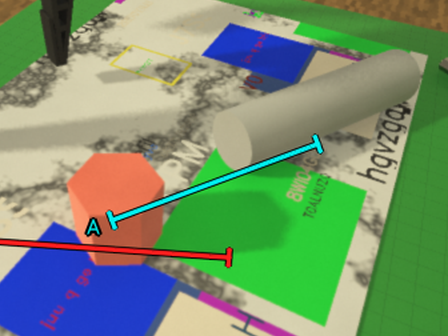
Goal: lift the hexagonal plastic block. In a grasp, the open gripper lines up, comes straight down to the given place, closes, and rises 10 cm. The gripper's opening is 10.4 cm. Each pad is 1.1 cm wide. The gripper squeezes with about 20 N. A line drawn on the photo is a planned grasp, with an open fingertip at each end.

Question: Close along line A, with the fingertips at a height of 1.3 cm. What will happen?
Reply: A finger hits the hexagonal plastic block on the way in.
